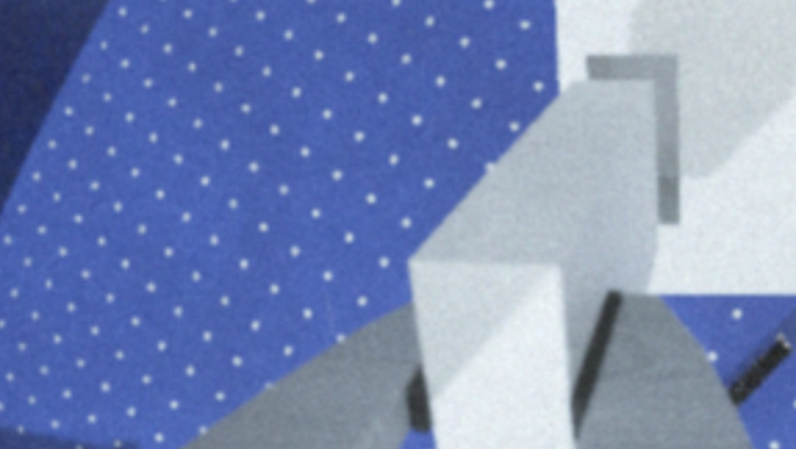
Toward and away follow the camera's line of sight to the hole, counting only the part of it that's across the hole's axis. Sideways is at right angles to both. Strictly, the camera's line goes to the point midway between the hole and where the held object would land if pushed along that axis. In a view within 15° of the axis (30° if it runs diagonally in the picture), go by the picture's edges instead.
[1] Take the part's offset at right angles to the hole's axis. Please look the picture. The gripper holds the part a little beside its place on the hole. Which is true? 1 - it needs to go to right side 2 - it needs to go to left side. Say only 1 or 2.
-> 1

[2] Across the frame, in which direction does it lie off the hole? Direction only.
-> left

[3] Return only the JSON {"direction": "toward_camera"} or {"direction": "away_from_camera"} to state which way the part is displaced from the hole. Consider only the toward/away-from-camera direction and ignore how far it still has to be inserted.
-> {"direction": "away_from_camera"}

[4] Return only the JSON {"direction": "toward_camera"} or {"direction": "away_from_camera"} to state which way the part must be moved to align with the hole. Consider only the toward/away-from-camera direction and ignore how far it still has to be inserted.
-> {"direction": "toward_camera"}

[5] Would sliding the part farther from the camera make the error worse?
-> Yes
